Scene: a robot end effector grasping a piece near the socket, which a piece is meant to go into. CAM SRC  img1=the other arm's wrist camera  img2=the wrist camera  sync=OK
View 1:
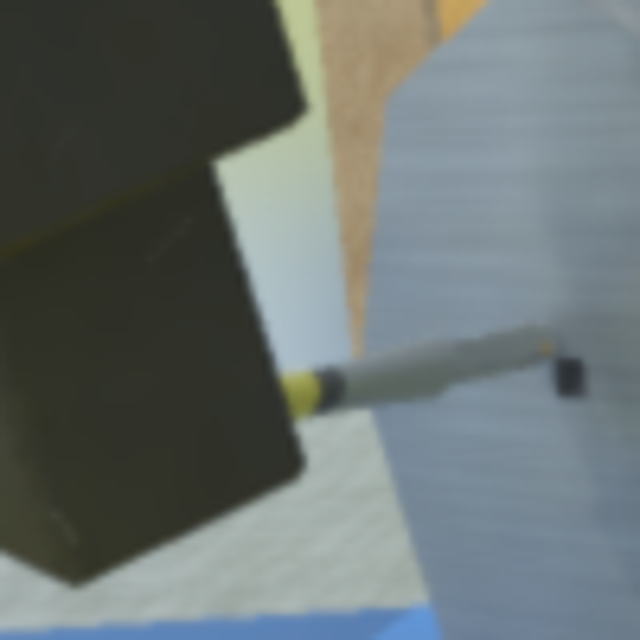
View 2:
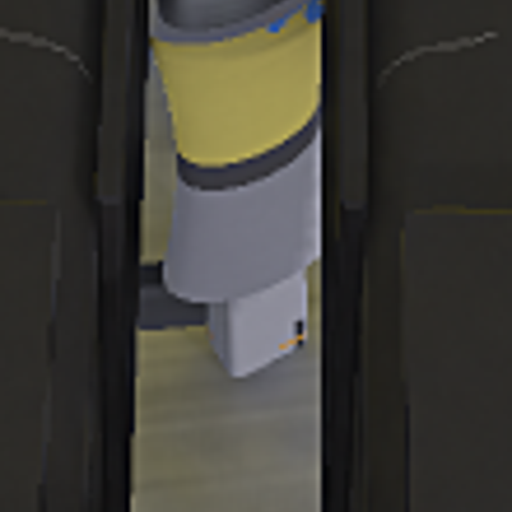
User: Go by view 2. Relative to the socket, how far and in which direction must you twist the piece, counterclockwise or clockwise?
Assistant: Twist it 21° clockwise.
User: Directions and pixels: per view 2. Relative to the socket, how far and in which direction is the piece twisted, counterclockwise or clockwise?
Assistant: It's twisted 21° counterclockwise.
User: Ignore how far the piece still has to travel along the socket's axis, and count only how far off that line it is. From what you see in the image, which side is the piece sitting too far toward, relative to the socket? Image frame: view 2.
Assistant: The right
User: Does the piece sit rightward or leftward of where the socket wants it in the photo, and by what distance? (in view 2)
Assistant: Rightward, 3.4 mm
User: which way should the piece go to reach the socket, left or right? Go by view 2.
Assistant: left
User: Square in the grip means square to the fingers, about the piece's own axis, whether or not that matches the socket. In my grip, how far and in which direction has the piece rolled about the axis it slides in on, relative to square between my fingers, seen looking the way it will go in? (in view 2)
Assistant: 29° counterclockwise
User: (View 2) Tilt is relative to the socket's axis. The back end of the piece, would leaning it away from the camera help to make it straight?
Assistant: No
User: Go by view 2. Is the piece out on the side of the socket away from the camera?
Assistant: No
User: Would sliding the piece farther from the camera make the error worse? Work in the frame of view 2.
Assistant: No
